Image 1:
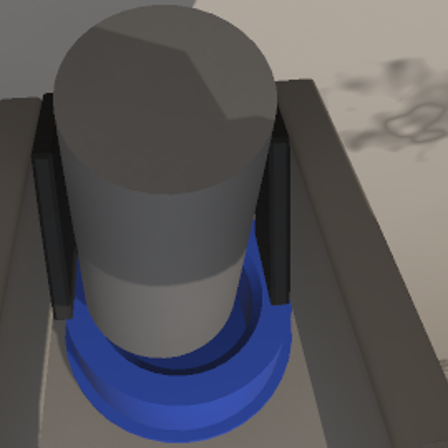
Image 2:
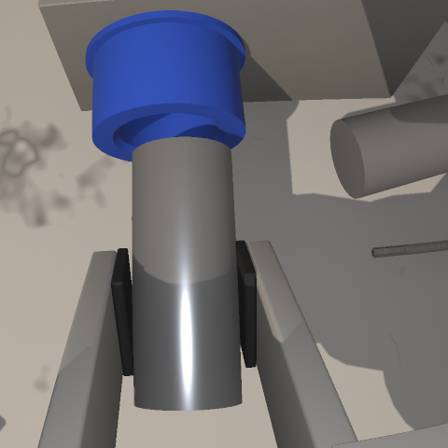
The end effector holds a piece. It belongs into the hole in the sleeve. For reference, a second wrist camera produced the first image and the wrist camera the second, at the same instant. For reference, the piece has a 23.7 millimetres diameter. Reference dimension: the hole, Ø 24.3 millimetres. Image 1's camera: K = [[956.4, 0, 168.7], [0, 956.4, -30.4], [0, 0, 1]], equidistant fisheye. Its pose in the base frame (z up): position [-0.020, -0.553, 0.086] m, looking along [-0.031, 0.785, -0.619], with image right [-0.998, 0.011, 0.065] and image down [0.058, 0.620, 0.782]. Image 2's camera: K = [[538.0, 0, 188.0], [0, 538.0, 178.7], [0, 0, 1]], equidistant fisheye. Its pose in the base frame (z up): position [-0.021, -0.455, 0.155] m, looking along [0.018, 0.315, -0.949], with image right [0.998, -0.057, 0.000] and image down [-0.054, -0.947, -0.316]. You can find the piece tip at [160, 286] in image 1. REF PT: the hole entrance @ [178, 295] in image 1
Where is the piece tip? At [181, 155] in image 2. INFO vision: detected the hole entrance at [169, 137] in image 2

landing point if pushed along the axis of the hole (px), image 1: [160, 296]
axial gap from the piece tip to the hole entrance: 4.7 mm
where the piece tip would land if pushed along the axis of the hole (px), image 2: [180, 137]
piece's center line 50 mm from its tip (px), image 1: [164, 129]
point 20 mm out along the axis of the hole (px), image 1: [177, 251]
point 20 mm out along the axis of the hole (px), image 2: [173, 218]
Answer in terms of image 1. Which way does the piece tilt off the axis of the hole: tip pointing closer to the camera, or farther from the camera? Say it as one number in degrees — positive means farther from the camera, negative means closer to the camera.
-1
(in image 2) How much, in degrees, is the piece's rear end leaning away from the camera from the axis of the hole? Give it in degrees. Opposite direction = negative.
1
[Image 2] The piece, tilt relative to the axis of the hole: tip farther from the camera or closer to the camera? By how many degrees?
closer, 1 deg
